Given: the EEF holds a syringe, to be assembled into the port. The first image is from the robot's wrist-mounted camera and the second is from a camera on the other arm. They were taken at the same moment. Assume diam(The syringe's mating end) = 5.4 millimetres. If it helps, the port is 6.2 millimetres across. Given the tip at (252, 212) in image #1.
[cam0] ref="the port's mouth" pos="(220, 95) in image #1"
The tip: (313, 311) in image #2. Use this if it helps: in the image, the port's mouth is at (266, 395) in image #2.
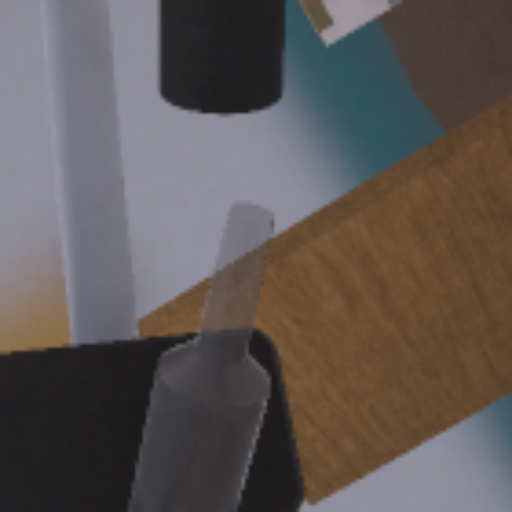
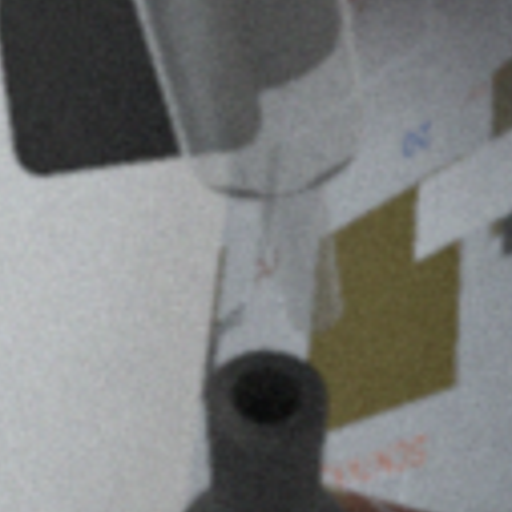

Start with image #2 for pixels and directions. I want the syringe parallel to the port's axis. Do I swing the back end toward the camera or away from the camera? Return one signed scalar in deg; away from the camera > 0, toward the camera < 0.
2
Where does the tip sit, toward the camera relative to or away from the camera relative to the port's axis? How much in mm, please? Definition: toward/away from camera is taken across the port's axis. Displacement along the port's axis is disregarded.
Toward, 0.5 mm
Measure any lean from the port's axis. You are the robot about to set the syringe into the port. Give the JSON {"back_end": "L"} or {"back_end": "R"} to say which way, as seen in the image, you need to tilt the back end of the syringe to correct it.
{"back_end": "R"}
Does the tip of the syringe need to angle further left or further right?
Further left
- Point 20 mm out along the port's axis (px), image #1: (216, 291)
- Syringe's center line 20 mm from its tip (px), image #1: (212, 385)
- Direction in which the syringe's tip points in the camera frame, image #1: [0.16, -0.81, -0.56]
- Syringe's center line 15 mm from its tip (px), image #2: (282, 173)
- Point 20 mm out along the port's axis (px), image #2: (267, 233)
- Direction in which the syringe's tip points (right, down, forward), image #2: [0.18, 0.56, 0.81]
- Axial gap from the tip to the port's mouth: 12.1 mm
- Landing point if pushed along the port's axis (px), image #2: (307, 402)
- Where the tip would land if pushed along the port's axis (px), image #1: (257, 91)
